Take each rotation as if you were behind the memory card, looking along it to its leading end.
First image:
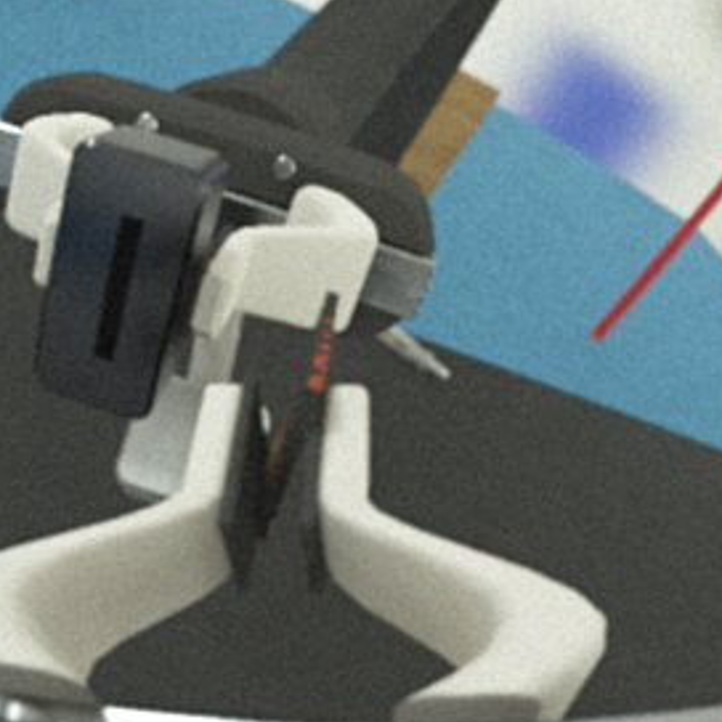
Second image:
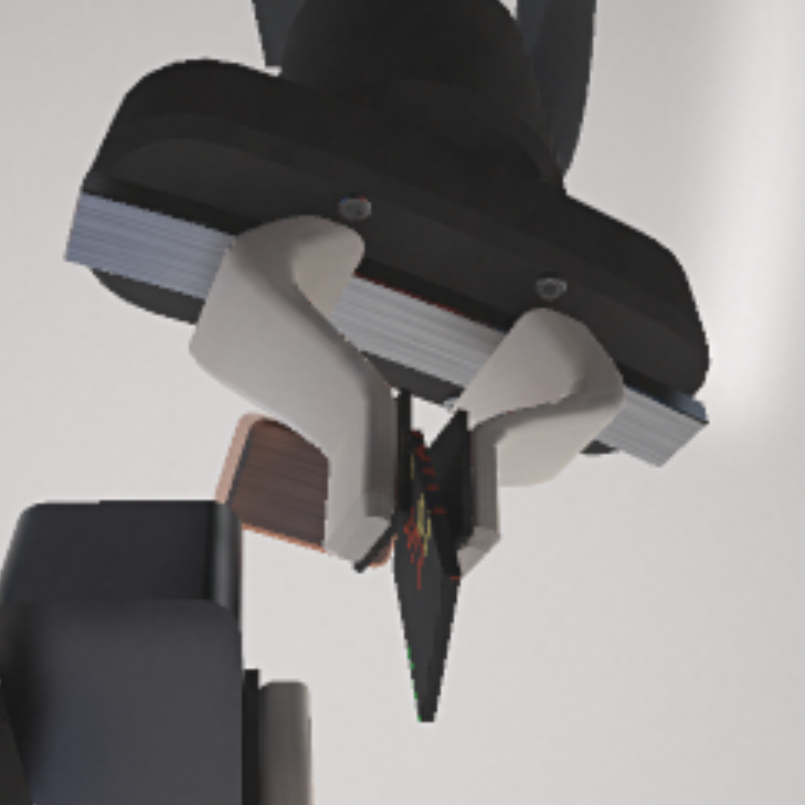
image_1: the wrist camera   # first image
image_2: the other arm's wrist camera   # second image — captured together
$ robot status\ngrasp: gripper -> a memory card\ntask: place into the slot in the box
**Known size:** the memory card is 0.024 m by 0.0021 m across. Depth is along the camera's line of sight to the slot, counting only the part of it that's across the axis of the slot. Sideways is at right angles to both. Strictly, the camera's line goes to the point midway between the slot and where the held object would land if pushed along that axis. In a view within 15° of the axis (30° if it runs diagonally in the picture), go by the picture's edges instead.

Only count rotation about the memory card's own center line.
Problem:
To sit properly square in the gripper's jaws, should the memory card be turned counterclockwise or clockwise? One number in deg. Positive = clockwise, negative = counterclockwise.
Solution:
-20
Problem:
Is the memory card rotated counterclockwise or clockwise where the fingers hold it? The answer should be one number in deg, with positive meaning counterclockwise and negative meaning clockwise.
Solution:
-20
